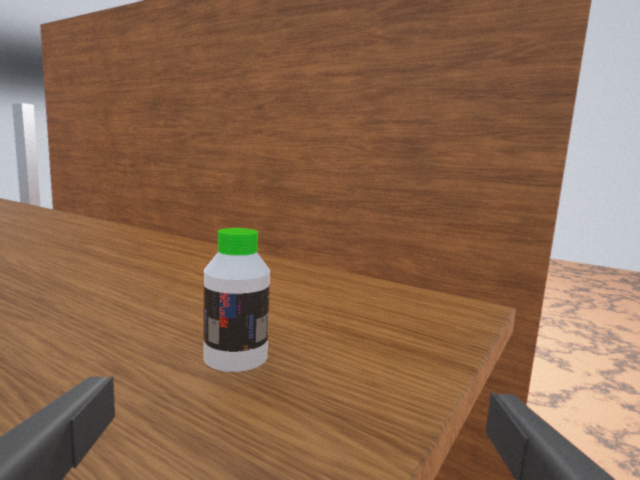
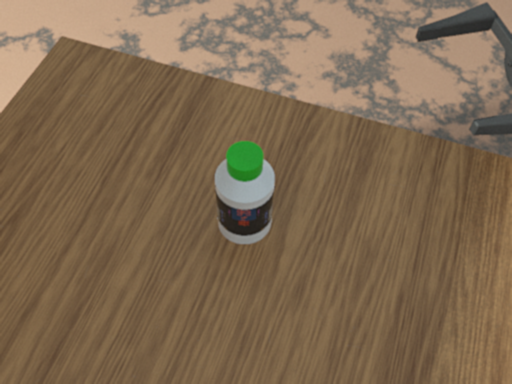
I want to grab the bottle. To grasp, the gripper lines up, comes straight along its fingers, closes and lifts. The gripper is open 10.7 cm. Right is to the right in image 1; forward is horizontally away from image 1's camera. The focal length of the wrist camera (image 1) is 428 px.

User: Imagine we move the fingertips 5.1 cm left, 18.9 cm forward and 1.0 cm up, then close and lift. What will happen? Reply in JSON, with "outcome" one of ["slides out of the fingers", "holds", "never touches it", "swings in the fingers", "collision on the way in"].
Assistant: {"outcome": "holds"}

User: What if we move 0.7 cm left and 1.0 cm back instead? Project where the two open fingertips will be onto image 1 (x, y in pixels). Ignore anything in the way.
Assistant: [67, 416] and [474, 432]

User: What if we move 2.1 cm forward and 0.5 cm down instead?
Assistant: [144, 375] and [462, 388]

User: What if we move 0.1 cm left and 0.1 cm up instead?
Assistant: [111, 392] and [485, 408]
